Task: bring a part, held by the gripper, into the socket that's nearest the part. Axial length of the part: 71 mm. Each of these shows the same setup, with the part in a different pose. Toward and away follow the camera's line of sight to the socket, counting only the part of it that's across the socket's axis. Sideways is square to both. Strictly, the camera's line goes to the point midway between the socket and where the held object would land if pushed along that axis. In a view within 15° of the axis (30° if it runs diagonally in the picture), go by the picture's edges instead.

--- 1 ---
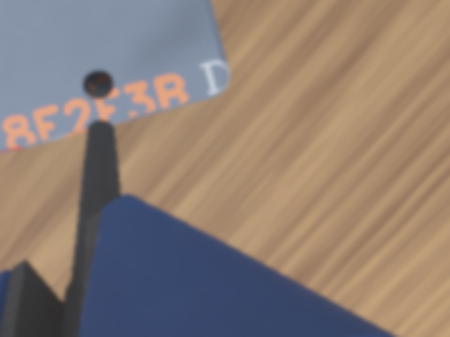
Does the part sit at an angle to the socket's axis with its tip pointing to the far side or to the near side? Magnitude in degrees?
0.1 deg to the far side
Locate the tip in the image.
(101, 132)
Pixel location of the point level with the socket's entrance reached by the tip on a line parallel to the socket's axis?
(101, 106)
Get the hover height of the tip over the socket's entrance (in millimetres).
10.1

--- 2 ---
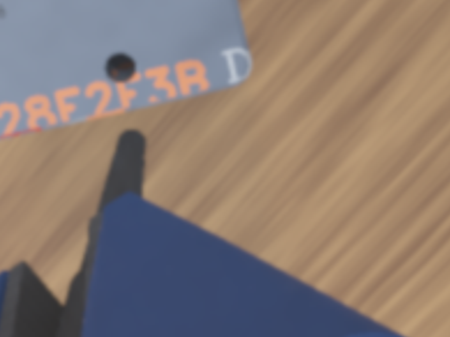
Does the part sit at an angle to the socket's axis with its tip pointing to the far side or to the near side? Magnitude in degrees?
1.6 deg to the near side
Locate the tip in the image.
(131, 142)
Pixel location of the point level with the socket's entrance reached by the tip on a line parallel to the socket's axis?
(134, 115)
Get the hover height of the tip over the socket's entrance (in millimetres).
12.4

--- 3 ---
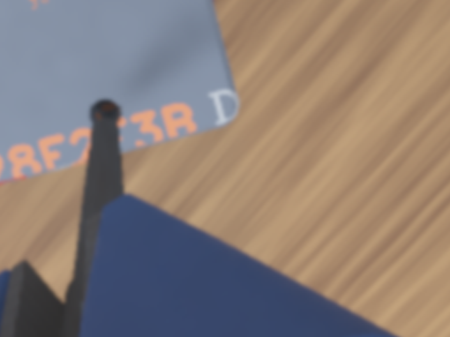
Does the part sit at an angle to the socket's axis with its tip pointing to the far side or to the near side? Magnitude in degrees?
0.0 deg
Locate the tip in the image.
(105, 130)
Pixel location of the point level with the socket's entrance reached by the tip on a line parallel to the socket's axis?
(105, 114)
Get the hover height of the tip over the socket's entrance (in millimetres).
6.4

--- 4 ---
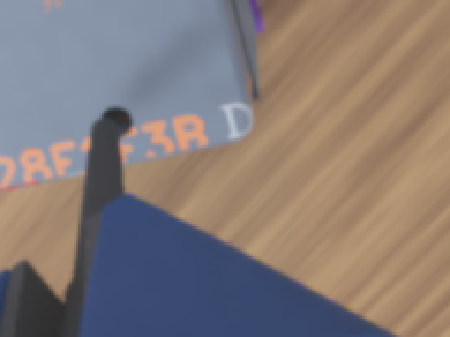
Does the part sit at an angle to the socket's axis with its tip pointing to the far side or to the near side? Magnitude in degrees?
1.1 deg to the near side
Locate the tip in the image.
(105, 130)
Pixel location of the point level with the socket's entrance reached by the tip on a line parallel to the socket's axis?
(110, 119)
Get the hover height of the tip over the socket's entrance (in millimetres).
5.4
